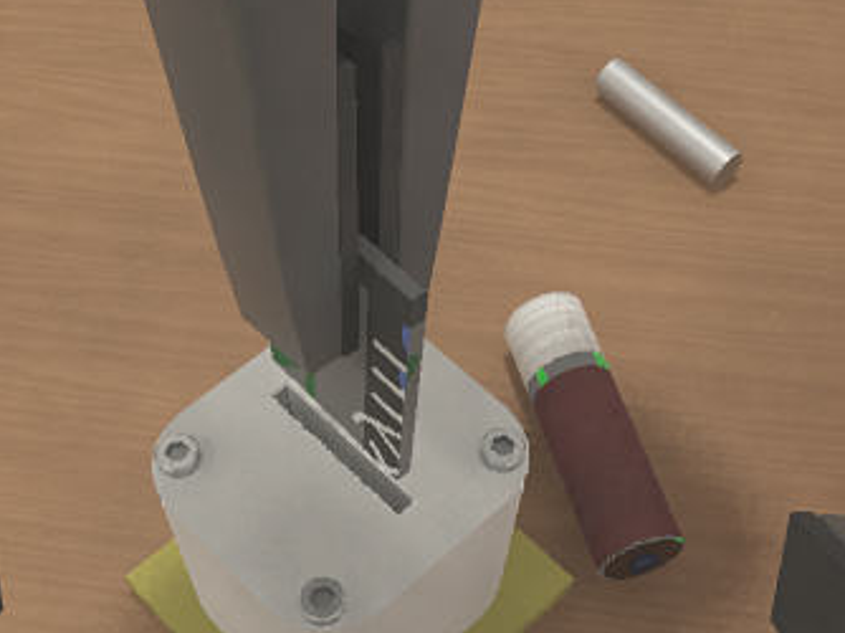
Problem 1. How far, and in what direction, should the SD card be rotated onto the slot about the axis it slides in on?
2 degrees counterclockwise

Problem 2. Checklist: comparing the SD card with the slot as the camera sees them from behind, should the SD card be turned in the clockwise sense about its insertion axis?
No
